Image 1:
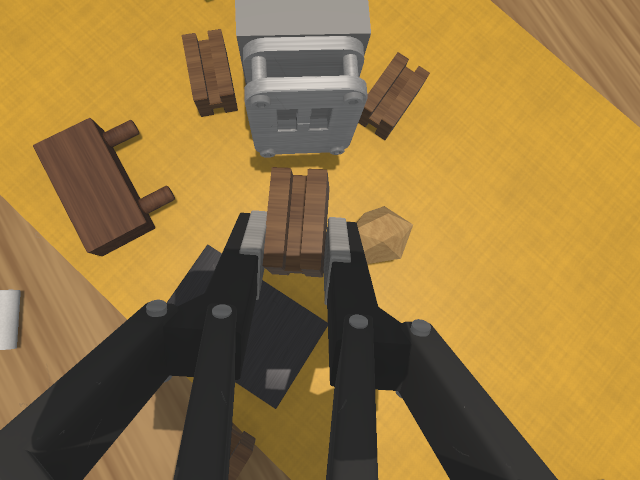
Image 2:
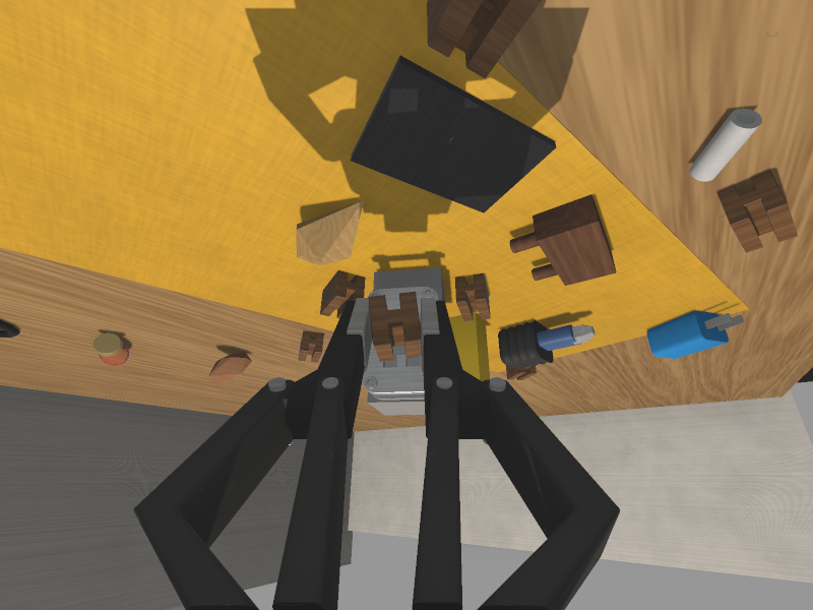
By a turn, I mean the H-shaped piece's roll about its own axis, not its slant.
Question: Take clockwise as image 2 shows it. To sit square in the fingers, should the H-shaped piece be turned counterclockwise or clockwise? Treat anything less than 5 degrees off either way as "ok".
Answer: Clockwise
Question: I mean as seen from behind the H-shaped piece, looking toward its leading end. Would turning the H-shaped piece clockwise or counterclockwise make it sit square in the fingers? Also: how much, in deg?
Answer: Clockwise, 7.2 degrees
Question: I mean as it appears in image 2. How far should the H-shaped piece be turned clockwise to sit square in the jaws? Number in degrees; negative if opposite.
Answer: 7.2
